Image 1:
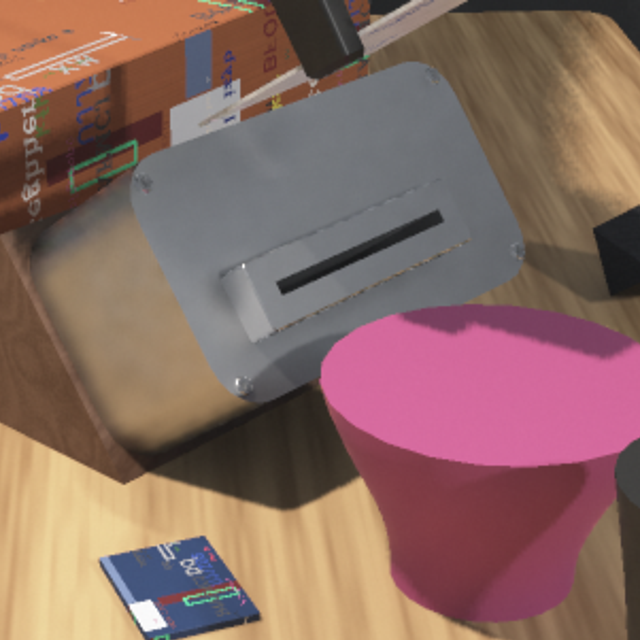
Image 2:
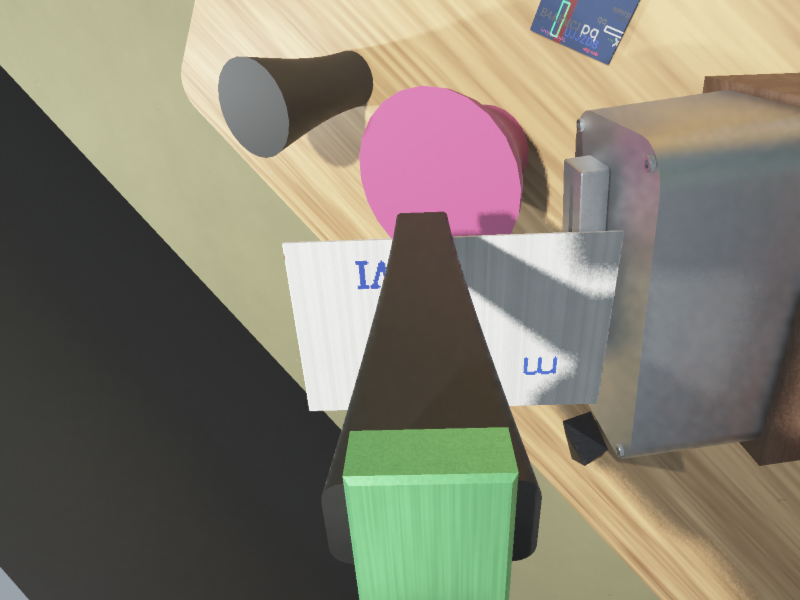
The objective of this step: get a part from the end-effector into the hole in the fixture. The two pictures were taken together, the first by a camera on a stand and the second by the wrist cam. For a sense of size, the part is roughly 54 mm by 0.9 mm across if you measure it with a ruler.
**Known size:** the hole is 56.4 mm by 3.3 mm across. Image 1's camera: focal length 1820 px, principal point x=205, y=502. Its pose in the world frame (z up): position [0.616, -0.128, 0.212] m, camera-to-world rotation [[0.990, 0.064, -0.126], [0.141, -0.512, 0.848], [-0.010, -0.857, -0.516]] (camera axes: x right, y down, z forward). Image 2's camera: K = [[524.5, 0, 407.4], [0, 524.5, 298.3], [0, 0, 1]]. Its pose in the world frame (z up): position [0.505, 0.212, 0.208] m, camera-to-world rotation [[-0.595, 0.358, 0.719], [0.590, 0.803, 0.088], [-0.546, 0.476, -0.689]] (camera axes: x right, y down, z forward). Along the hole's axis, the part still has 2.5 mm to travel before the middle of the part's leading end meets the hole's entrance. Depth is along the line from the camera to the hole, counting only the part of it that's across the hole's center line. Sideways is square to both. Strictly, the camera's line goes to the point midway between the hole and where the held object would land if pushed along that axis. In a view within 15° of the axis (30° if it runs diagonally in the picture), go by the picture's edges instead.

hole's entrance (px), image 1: x=363, y=250
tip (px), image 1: x=287, y=87
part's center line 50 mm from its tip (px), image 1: x=432, y=5
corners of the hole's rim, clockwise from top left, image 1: x=275, y=281, x=438, y=208, x=444, y=221, x=282, y=295
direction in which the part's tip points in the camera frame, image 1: [-0.54, 0.13, 0.83]
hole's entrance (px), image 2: x=569, y=265
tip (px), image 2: x=609, y=324
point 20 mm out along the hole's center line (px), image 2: x=511, y=273
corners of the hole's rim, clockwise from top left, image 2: x=569, y=183, x=573, y=186, x=568, y=336, x=565, y=331
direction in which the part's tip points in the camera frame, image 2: [1.00, -0.03, -0.03]
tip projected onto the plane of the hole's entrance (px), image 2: x=618, y=322
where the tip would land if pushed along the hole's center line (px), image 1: x=280, y=92

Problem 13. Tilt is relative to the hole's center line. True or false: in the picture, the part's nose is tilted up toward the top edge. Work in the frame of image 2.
False

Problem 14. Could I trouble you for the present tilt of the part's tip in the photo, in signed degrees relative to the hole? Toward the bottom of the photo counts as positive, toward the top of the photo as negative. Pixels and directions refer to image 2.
+6.5°

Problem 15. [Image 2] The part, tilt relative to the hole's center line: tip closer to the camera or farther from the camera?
closer

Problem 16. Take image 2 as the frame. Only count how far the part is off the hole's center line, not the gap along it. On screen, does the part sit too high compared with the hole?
No

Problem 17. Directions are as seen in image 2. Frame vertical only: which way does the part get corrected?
Toward the top

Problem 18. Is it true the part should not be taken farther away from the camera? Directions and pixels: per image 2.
No

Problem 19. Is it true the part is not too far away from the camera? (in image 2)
Yes

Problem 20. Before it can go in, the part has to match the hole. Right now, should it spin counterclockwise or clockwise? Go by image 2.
clockwise

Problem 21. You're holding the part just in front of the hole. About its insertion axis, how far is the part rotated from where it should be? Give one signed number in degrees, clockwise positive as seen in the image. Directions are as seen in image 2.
-2.2°

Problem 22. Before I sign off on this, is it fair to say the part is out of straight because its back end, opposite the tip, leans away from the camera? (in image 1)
No

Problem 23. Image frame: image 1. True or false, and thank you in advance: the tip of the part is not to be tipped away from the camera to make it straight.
True
